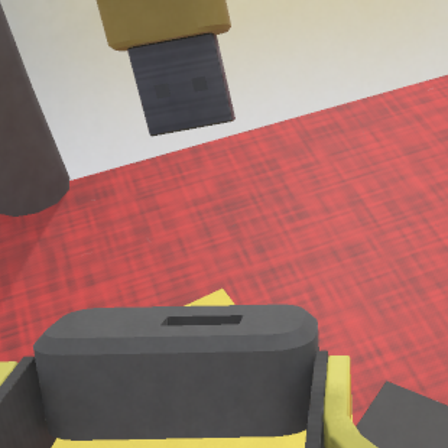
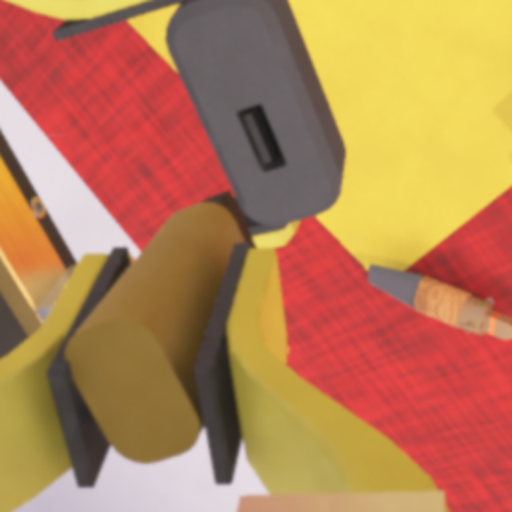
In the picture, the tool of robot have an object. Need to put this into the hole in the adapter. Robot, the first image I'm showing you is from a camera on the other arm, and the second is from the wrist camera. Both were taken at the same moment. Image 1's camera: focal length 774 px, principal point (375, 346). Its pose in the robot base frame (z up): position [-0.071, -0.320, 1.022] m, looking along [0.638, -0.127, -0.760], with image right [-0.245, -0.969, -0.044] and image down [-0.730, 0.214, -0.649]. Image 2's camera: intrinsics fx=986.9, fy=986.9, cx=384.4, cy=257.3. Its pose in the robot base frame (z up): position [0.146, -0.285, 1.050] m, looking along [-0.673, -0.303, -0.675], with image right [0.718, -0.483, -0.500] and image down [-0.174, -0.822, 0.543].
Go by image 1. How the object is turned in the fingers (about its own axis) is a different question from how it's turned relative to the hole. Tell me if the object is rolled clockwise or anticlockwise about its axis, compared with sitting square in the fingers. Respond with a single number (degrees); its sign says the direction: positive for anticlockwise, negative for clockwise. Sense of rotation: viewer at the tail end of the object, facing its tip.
19
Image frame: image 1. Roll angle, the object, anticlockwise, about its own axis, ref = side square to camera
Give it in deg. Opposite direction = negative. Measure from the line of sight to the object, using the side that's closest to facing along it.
-9
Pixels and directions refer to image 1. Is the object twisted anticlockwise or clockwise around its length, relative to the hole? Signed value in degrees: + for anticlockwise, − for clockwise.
3
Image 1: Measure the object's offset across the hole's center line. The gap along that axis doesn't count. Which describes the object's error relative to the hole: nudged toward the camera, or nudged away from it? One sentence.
It's nudged toward the camera.
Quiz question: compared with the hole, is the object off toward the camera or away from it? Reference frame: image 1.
Toward it
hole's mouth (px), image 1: (202, 320)
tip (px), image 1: (193, 128)
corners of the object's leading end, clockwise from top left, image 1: (149, 137), (156, 135), (236, 120), (232, 121)
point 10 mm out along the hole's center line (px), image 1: (196, 258)
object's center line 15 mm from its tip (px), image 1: (166, 17)
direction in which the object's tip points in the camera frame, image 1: [0.17, 0.93, 0.33]
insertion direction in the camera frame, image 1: [0.02, 0.94, 0.34]
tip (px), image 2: (233, 229)
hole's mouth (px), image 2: (262, 138)
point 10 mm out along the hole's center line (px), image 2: (254, 163)
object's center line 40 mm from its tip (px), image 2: (159, 351)
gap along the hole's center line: 29 mm
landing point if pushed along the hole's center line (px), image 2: (259, 149)
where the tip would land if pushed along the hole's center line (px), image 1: (211, 322)
